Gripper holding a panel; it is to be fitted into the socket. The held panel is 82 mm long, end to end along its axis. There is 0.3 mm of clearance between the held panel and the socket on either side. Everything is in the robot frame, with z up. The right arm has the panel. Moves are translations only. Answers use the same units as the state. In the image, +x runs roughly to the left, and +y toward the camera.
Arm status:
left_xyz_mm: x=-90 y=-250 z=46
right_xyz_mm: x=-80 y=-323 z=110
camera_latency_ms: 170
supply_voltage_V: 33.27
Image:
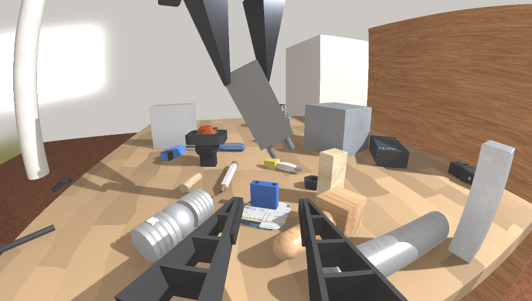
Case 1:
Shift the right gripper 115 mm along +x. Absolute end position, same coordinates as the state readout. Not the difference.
x=35 y=-323 z=110

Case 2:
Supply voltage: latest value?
33.27 V
